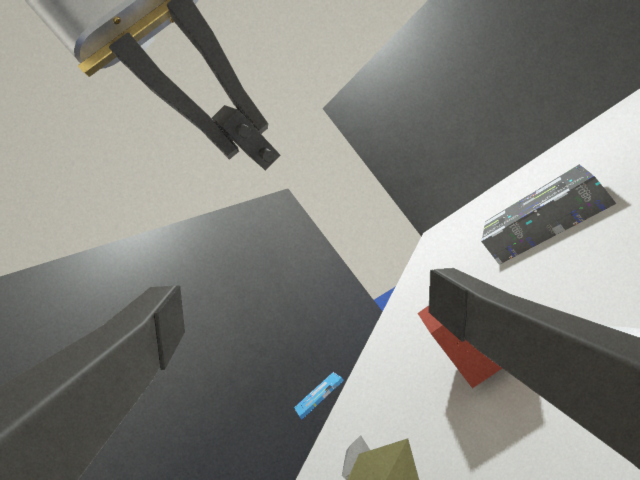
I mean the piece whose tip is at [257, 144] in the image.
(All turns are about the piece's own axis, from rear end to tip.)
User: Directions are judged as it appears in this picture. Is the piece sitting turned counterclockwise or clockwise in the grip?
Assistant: counterclockwise

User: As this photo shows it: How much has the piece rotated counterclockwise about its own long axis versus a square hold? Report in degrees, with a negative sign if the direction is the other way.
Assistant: 7
